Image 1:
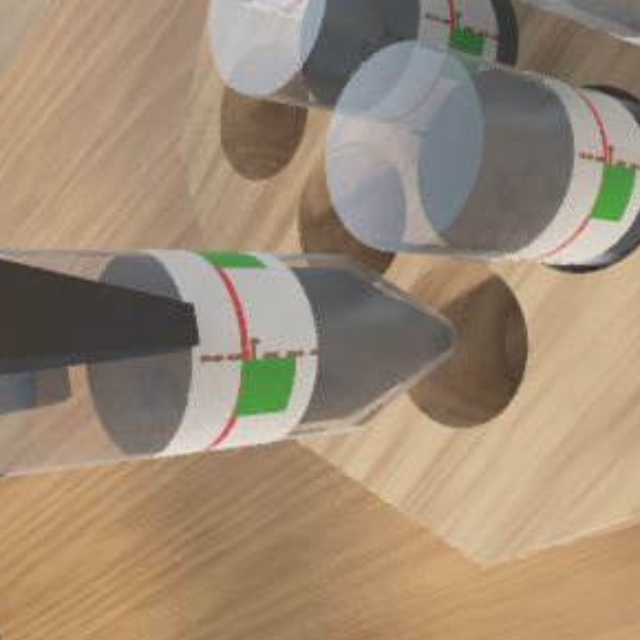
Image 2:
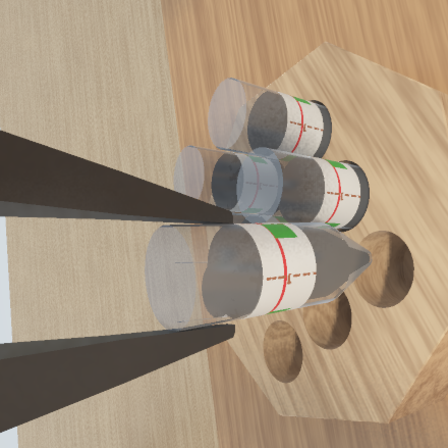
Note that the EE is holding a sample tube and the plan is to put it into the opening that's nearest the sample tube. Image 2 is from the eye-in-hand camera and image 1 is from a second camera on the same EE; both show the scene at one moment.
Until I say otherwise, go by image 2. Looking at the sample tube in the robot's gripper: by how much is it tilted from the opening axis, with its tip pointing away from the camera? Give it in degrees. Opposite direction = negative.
1
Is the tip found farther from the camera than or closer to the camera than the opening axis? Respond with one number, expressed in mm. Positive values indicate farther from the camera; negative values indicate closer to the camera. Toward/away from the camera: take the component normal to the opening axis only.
0.2
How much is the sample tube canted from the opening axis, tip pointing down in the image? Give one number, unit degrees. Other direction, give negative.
-3
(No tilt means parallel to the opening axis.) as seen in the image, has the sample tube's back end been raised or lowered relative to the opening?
it's been lowered.
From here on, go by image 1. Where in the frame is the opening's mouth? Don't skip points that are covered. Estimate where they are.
(456, 344)
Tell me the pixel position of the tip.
(442, 337)
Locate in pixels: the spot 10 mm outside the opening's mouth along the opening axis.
(414, 345)
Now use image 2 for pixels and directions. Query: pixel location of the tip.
(365, 258)
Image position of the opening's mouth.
(381, 269)
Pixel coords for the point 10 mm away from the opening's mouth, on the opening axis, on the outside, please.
(362, 270)
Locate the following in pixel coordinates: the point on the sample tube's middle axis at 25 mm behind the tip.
(310, 263)
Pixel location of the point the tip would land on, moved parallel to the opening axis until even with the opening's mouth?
(380, 257)
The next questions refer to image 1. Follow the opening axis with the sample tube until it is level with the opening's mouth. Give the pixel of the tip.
(475, 336)
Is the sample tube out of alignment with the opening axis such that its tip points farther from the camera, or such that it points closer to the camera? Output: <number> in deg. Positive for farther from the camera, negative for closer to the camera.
-3
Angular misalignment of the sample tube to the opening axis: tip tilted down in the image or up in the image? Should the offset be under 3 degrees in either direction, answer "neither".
neither
